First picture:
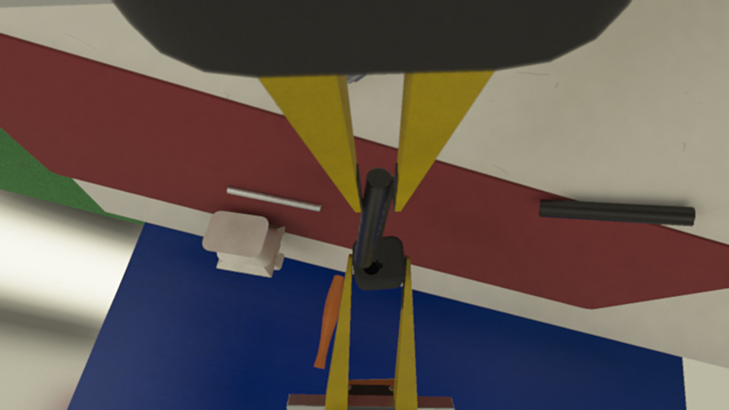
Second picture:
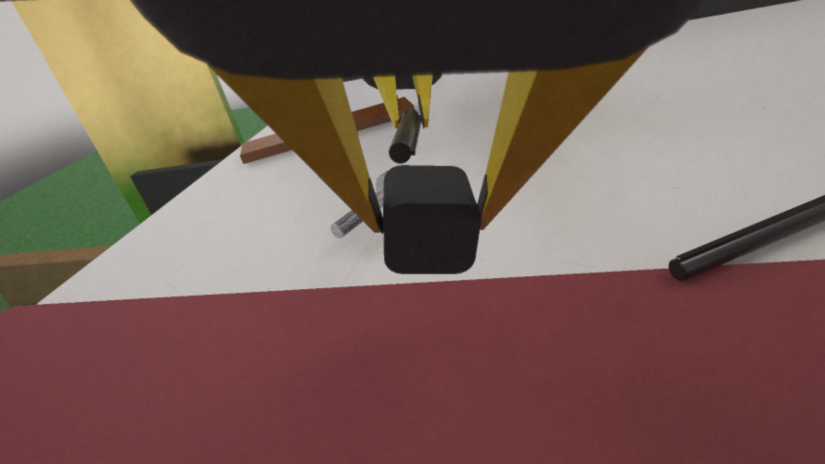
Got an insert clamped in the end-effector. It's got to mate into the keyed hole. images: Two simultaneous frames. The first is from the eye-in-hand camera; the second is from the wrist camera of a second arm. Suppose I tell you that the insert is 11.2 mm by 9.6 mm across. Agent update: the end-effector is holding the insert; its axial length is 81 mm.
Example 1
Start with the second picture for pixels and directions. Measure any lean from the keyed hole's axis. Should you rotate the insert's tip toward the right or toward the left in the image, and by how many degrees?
Toward the right, 6°
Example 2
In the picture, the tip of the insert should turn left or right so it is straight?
right
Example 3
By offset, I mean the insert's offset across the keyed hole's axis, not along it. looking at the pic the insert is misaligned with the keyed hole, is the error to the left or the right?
to the left
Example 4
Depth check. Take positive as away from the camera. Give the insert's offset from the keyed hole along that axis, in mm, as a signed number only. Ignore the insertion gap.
-2
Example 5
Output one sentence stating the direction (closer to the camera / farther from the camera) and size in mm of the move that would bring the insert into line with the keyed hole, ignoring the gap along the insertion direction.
Move it 2 mm farther from the camera.
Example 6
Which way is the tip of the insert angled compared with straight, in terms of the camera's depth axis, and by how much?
Toward the camera, 10°
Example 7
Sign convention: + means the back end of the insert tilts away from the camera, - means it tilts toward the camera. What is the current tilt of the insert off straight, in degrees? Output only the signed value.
+10
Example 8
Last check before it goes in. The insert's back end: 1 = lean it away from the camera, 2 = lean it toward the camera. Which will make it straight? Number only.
2
